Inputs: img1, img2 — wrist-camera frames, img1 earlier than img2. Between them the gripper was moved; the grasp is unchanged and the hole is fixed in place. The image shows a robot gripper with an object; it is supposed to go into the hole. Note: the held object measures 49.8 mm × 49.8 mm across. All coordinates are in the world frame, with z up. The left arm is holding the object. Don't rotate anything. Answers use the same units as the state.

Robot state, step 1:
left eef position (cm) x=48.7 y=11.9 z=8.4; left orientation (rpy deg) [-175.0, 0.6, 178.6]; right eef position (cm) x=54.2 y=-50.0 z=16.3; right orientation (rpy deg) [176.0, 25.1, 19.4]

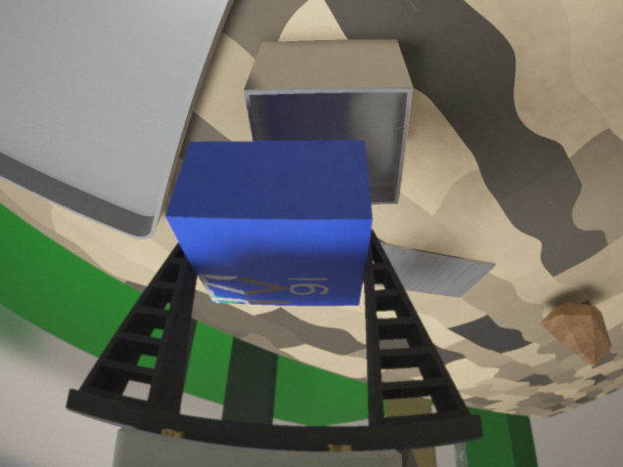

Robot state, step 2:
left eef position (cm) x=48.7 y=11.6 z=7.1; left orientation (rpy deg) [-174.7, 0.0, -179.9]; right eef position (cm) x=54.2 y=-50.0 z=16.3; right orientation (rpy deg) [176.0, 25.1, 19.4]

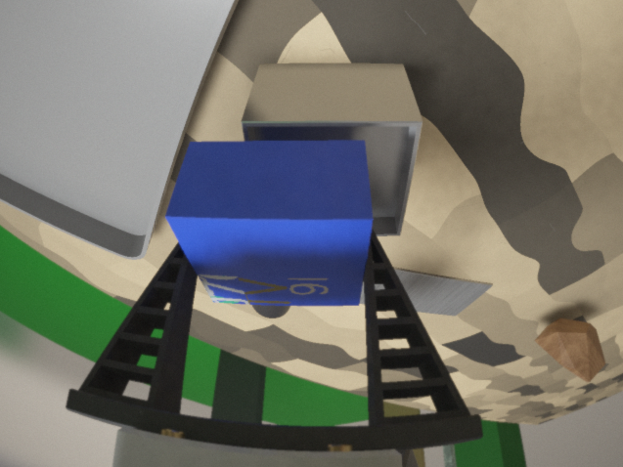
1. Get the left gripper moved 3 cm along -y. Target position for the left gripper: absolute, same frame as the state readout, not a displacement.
x=48.7 y=8.6 z=7.1
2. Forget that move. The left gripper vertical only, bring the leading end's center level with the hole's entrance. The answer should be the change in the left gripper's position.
x=0.0 y=0.0 z=-0.6
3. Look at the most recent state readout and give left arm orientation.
[-174.7, 0.0, -179.9]
